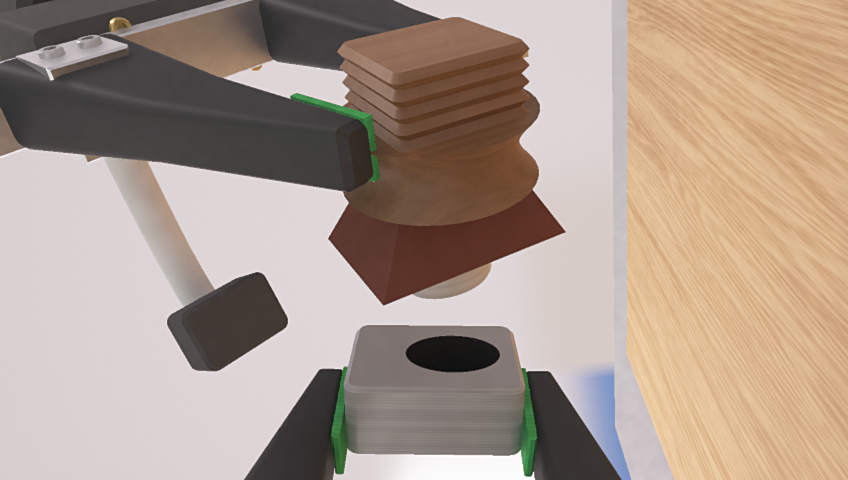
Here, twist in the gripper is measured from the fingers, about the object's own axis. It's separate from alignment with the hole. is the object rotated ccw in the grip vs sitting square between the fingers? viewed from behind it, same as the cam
no

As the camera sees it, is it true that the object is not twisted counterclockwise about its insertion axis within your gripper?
Yes

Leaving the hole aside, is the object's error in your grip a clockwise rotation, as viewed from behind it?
Yes

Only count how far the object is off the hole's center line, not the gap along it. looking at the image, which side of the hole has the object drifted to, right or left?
left

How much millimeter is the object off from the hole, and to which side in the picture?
1 mm to the left

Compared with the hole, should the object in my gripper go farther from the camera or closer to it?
It should go closer to the camera.

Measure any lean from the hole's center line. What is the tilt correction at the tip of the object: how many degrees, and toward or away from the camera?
12° toward the camera

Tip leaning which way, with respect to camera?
Away from the camera.

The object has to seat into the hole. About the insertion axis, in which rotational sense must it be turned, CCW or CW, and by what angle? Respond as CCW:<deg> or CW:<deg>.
CW:29

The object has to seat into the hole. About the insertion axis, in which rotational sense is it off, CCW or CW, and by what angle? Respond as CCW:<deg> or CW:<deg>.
CCW:29

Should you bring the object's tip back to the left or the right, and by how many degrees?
The left, 4°

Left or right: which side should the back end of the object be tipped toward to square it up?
Right

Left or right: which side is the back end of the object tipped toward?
Left
